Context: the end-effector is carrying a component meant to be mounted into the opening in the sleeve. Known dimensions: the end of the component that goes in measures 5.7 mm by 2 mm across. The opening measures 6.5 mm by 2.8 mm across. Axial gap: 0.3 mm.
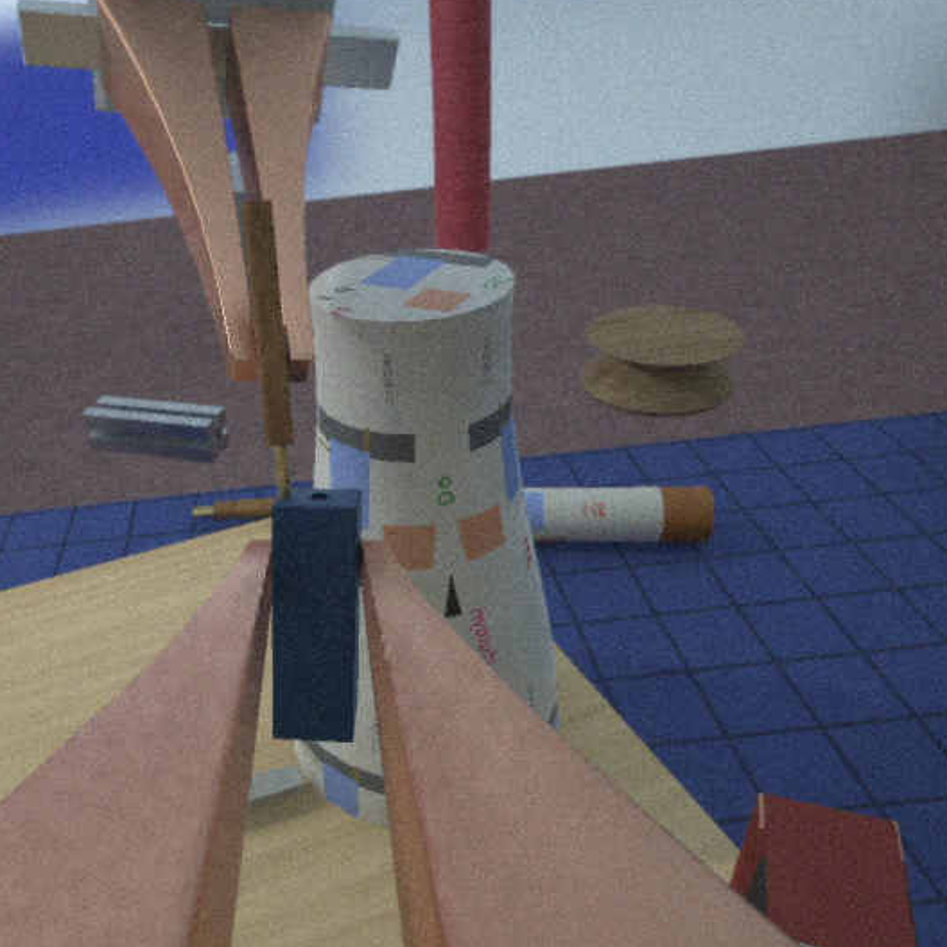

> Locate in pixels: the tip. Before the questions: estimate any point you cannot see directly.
(284, 496)
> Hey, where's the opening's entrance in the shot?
(319, 496)
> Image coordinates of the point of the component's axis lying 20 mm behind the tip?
(273, 376)
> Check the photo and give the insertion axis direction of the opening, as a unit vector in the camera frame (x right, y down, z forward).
[-0.01, 0.97, 0.23]
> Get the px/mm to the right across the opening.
5.8
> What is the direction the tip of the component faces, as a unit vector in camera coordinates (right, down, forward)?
[0.09, 0.97, 0.23]
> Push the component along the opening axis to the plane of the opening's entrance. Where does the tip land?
(284, 498)
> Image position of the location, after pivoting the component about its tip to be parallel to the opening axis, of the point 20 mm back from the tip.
(284, 376)
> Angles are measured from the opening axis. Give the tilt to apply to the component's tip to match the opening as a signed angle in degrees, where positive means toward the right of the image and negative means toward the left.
-5°
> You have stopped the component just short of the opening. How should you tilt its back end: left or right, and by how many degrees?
Right, 5°
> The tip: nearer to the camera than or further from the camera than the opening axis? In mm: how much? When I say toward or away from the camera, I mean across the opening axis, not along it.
1.8 mm nearer
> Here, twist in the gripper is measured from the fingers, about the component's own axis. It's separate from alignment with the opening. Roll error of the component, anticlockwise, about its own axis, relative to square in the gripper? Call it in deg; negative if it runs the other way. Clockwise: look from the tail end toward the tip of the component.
-8
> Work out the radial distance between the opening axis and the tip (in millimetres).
6.1
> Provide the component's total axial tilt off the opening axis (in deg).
5
